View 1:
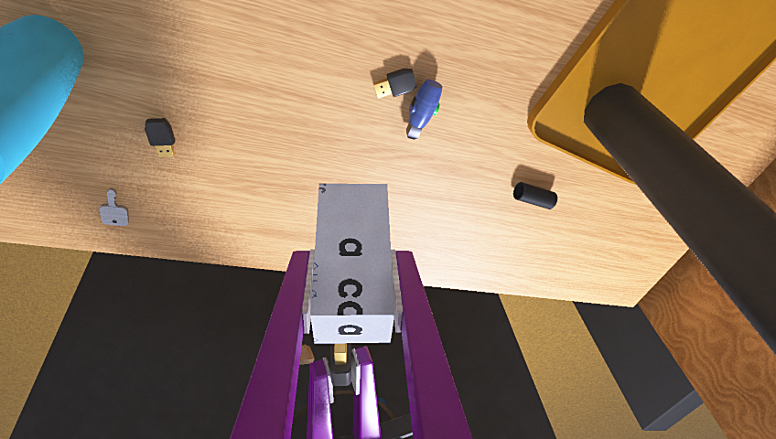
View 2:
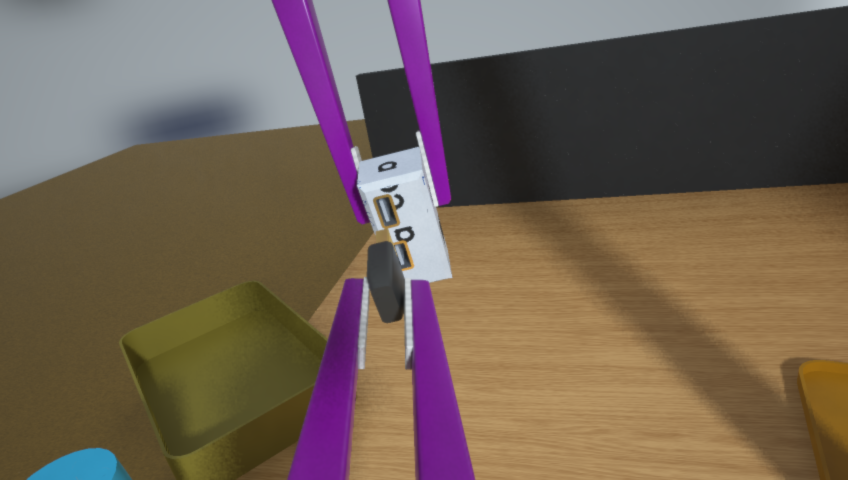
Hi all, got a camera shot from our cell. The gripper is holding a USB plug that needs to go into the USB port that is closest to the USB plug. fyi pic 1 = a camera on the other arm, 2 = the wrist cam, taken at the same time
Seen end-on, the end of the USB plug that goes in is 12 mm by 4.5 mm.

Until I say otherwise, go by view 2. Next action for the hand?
It's lined up and straight, so push it straight in.
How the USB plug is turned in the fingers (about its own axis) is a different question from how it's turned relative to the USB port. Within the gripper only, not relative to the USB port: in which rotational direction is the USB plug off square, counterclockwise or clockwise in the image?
Counterclockwise
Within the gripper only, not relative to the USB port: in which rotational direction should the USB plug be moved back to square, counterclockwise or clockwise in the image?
Clockwise
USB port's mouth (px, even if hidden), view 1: x=339, y=312
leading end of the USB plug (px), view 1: x=340, y=337
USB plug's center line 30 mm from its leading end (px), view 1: x=341, y=367
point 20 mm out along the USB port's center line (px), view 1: x=340, y=336
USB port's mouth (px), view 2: x=386, y=211
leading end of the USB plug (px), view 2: x=386, y=243
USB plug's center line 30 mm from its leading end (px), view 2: x=386, y=299
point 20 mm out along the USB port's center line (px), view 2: x=386, y=241
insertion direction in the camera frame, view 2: [-0.06, -0.57, 0.82]
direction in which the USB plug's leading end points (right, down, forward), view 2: [-0.06, -0.57, 0.82]
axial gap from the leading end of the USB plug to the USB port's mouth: 21.0 mm
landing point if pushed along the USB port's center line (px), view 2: x=386, y=211
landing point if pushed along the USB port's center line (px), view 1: x=339, y=312
